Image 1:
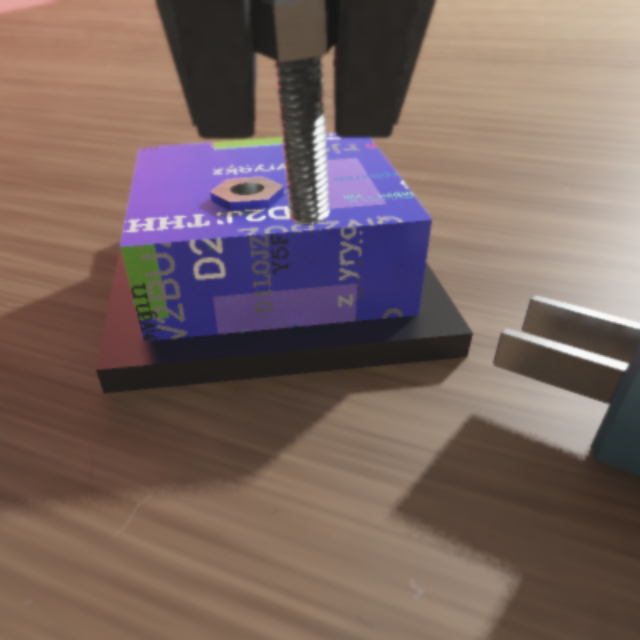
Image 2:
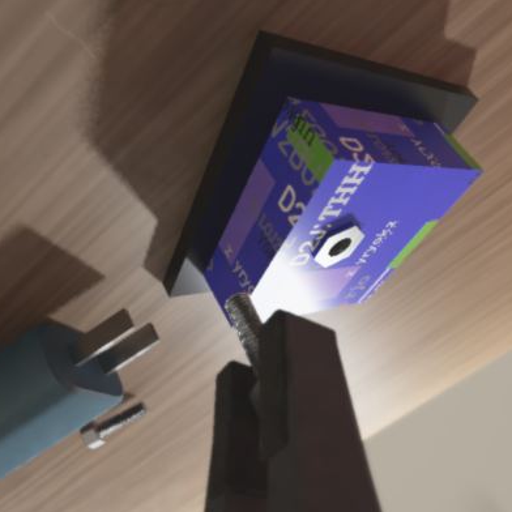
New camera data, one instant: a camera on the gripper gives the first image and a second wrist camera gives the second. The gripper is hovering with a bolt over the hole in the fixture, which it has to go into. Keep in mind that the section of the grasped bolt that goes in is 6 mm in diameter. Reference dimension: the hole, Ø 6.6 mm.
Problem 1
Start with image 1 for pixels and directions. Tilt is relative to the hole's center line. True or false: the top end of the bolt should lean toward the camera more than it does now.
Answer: False

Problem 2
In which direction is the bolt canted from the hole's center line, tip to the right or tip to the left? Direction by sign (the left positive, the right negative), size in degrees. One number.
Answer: -4

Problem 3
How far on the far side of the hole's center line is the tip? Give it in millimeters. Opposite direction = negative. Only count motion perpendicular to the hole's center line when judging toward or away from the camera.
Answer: -28.5

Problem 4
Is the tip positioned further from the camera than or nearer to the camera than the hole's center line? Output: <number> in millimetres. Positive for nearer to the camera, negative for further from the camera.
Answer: 28.5
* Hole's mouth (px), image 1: (246, 188)
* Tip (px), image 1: (309, 214)
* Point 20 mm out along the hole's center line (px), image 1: (236, 59)
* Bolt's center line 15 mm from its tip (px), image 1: (301, 101)
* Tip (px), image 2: (237, 301)
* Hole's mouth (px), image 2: (339, 247)
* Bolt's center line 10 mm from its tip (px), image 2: (254, 338)
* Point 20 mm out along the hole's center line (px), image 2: (385, 313)
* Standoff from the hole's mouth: 5.5 mm
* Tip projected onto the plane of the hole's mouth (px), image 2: (226, 280)
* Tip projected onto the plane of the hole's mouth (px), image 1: (309, 251)
